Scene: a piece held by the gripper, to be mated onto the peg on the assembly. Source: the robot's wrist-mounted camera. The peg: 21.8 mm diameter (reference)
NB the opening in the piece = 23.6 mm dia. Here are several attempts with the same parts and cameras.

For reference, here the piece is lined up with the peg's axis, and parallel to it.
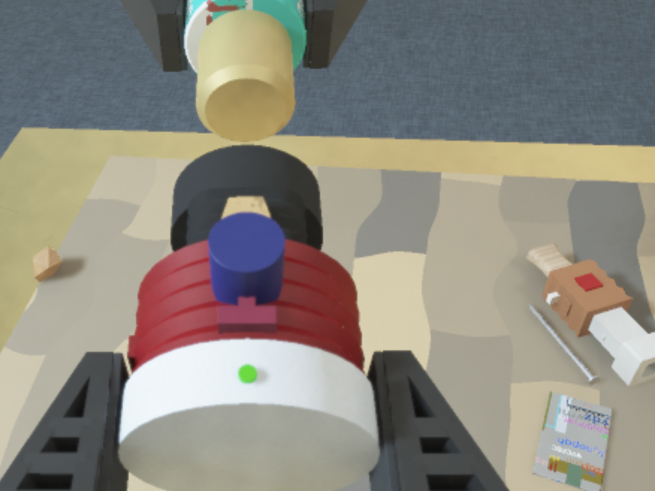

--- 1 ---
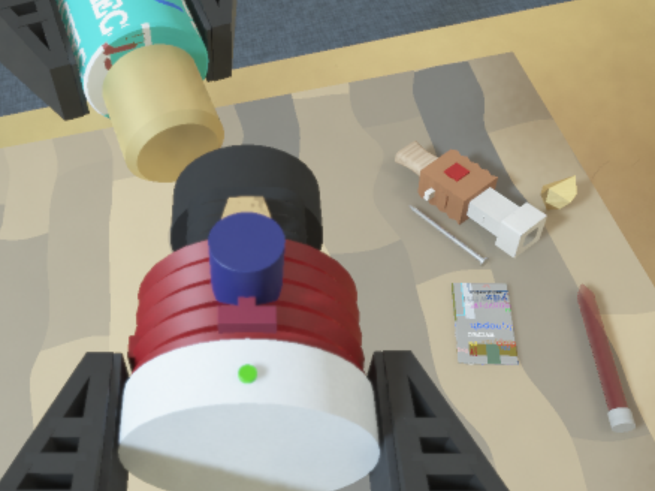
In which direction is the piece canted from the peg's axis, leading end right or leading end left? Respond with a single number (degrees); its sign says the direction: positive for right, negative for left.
17.4
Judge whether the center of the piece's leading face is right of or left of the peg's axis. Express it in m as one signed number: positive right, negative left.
0.0095
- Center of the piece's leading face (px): (246,197)

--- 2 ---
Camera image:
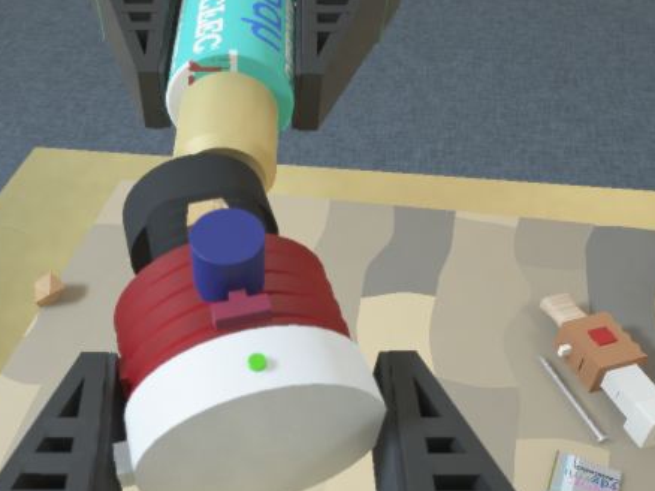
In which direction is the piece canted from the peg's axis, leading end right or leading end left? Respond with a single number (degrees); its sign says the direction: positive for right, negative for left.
-16.0
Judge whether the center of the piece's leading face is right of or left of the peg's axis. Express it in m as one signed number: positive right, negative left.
-0.0053
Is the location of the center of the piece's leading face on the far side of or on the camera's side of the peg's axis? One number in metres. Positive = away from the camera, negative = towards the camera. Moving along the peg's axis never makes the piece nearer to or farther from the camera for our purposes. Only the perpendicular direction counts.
0.0007
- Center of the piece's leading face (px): (194,208)

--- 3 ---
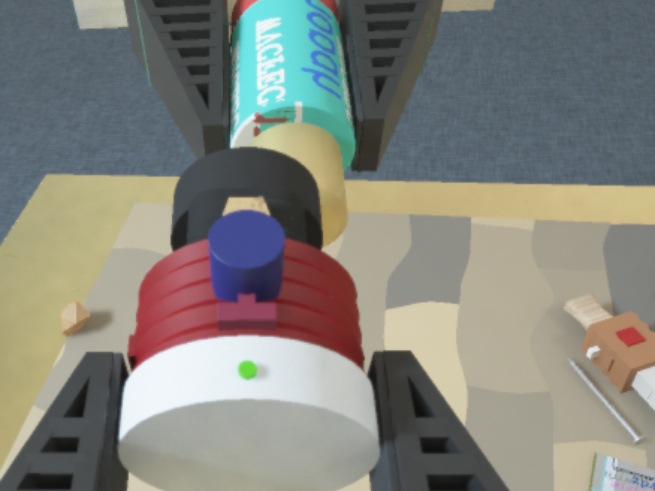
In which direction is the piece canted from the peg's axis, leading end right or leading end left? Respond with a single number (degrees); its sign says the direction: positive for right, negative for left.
0.0
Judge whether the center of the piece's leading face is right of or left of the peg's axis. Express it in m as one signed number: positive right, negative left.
-0.0102
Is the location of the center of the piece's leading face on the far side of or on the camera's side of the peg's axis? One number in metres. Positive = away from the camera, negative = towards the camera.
-0.0107
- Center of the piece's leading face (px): (246,200)

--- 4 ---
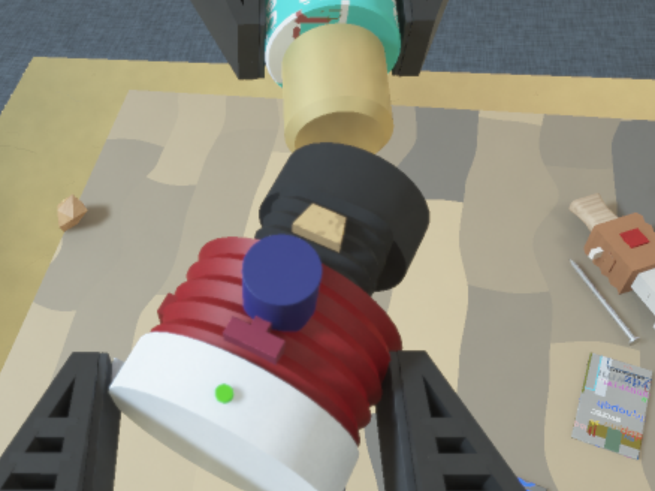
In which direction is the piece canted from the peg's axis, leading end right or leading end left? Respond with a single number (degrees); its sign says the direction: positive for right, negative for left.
27.5
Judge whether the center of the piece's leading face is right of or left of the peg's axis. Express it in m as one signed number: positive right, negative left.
0.0022
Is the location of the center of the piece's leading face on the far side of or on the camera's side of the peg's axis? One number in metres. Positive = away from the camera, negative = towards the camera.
-0.0026
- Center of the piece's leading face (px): (355,196)

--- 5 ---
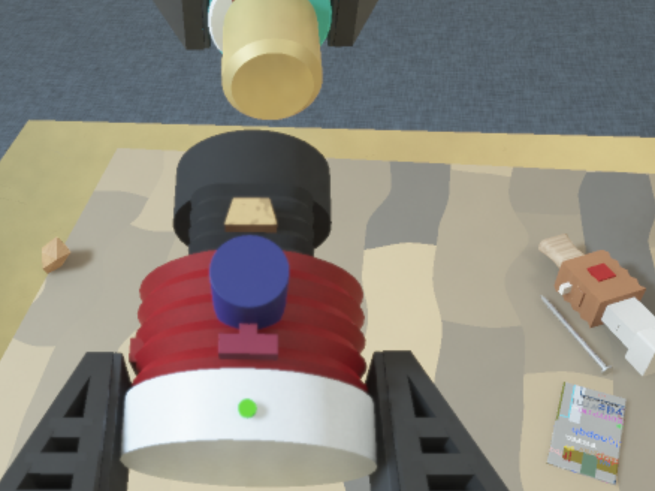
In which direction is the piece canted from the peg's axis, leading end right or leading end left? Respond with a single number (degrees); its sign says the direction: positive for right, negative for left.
1.9
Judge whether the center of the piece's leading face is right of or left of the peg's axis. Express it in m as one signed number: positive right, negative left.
-0.0044
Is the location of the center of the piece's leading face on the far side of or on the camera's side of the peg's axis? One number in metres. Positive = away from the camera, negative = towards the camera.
-0.0033
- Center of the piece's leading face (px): (252,175)

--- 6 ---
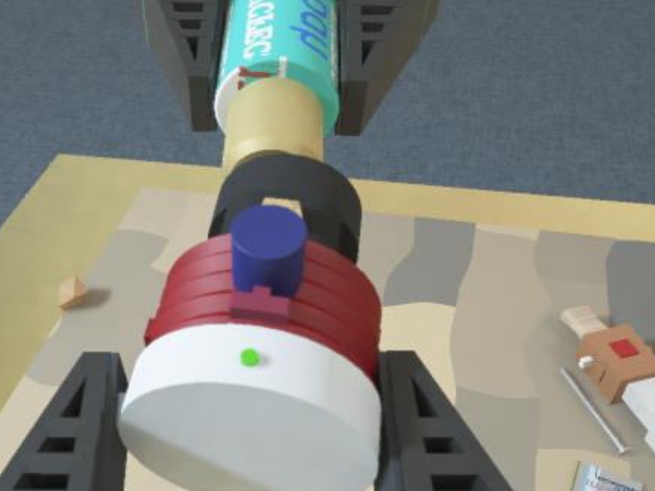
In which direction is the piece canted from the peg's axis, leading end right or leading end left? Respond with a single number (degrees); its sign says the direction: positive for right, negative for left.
5.6
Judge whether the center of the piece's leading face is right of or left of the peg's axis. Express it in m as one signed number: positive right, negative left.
0.0039
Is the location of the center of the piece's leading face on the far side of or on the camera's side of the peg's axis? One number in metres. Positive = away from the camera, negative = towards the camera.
-0.0027
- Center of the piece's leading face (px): (289,209)

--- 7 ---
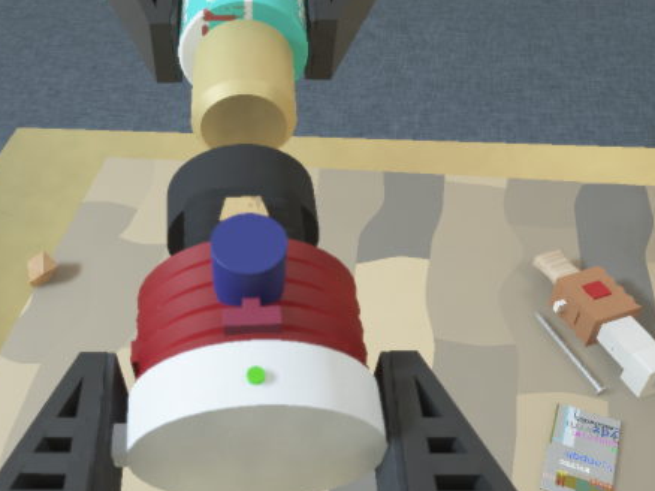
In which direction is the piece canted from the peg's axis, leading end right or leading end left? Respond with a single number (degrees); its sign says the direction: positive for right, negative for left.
-2.6
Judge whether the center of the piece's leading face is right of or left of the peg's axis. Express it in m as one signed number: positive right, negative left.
-0.0008
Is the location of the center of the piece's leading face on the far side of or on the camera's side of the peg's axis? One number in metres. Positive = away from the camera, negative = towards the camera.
0.0043
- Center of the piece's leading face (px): (240,196)
